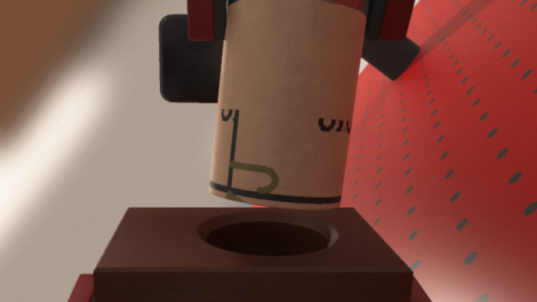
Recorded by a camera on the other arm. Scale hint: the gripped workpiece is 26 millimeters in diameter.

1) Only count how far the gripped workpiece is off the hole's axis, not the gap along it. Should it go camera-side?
No.
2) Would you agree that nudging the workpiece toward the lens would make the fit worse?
Yes
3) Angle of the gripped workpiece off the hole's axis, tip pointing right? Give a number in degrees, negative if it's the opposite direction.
-5
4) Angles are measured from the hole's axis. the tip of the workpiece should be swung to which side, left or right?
right
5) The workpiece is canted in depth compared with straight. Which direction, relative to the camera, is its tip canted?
Toward the camera
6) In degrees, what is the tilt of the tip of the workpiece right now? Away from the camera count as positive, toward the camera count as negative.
-7°
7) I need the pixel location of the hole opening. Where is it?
[266, 230]
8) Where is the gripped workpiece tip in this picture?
[273, 198]
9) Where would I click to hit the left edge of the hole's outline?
[206, 228]
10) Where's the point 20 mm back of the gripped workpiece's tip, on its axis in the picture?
[286, 96]
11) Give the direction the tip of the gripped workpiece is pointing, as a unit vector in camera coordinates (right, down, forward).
[-0.10, 0.98, 0.16]
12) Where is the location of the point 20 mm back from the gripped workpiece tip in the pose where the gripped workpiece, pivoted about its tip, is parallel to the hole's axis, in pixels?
[277, 96]
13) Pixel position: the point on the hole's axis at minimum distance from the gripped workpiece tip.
[268, 189]
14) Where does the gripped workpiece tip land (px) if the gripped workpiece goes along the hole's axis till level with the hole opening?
[272, 243]
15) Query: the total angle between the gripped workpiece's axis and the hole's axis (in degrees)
9
